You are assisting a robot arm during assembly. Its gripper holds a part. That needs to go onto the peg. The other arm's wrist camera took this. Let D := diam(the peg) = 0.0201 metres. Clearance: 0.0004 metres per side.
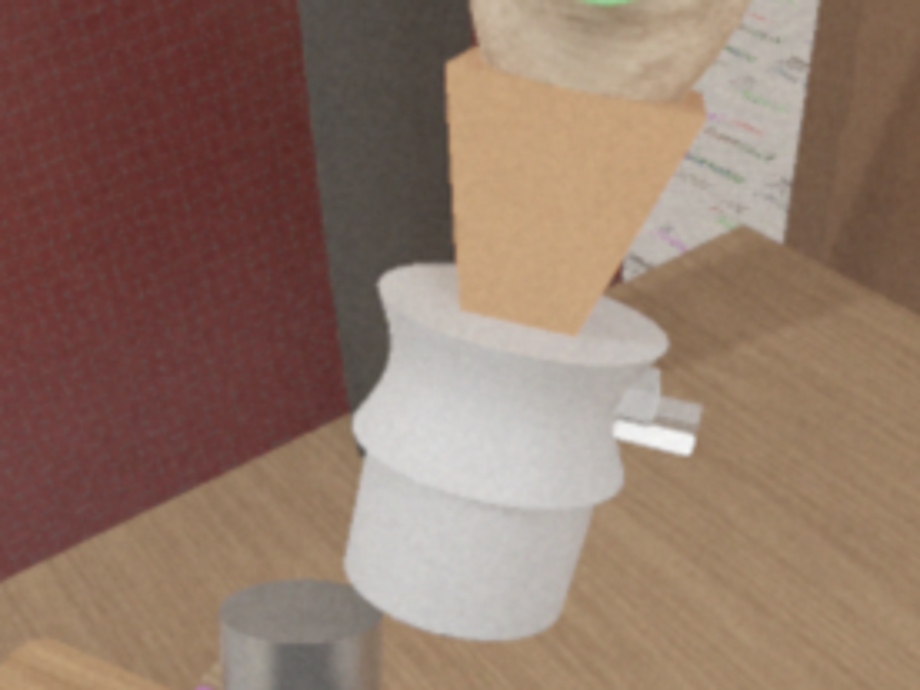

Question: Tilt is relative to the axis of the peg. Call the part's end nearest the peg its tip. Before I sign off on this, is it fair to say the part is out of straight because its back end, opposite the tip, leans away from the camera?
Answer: No
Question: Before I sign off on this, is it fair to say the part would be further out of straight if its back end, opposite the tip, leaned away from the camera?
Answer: No
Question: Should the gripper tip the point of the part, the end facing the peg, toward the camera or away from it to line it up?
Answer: Toward the camera
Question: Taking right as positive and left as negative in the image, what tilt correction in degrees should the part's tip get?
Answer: 10°
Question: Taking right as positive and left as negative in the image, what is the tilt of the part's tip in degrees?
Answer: -10°
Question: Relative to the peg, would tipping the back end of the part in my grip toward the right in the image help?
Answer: No
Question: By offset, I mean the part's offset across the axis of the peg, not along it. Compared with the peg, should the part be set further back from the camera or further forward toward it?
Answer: Further forward
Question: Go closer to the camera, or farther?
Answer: Closer.
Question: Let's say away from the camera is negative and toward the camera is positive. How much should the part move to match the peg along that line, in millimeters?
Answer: +2.7 mm
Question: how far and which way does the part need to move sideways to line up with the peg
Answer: 18.3 mm left
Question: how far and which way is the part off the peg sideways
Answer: 18.3 mm right
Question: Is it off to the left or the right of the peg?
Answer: right
